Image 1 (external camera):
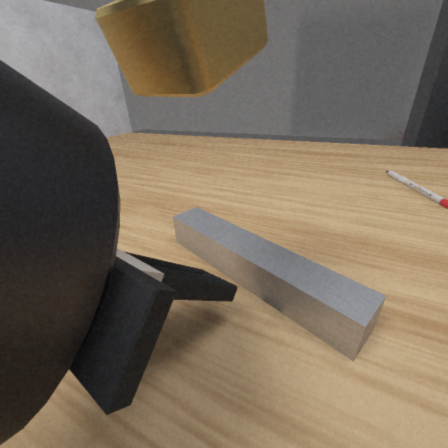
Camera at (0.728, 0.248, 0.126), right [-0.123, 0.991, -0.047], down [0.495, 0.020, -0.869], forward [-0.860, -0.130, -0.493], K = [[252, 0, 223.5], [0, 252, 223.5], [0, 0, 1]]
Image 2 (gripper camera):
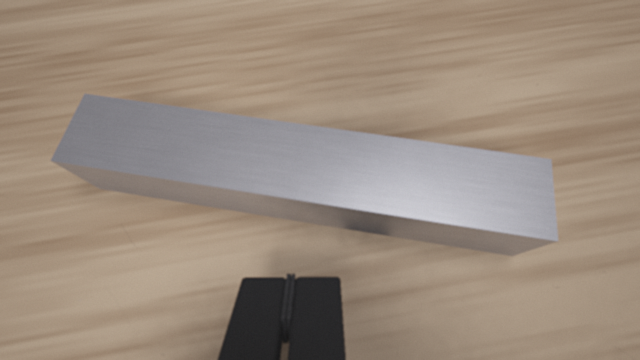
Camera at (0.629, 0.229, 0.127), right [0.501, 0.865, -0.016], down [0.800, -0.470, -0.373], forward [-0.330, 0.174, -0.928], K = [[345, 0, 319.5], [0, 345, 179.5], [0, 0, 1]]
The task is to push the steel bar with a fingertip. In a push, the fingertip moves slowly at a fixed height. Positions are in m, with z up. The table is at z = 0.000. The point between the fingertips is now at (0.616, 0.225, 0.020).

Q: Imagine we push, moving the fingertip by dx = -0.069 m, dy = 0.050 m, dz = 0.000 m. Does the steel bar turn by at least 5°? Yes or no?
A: Yes
